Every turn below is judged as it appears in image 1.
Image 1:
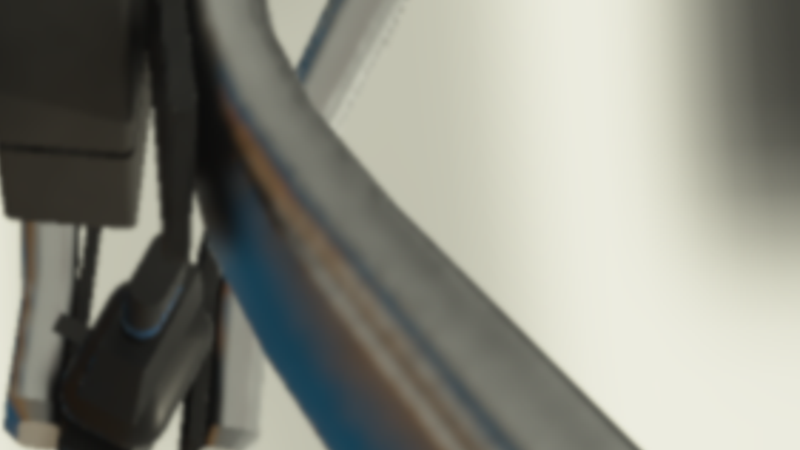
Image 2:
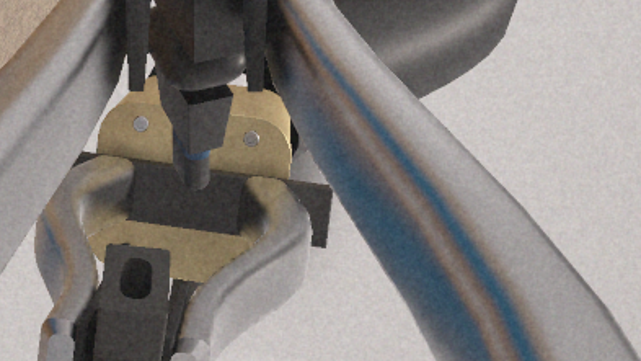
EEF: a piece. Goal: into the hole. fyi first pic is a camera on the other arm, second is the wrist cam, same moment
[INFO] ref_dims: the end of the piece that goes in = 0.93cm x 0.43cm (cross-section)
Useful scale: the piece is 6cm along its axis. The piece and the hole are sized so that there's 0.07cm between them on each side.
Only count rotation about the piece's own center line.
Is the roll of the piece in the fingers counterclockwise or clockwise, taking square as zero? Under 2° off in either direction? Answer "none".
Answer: Clockwise
